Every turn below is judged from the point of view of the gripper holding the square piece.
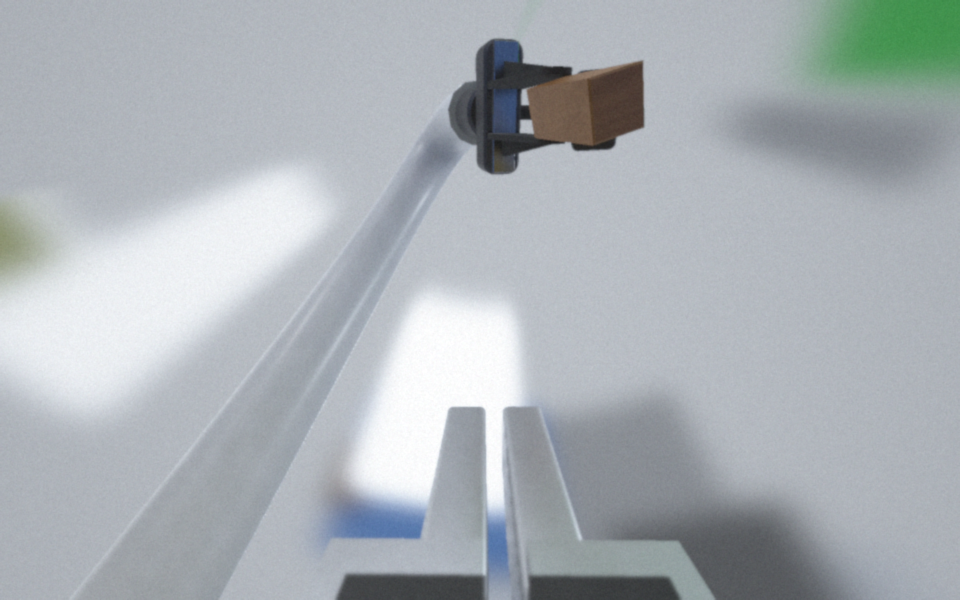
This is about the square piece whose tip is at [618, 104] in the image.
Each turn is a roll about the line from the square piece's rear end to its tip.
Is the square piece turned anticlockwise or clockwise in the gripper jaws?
Clockwise
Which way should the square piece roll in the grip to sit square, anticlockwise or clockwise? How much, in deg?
16° anticlockwise
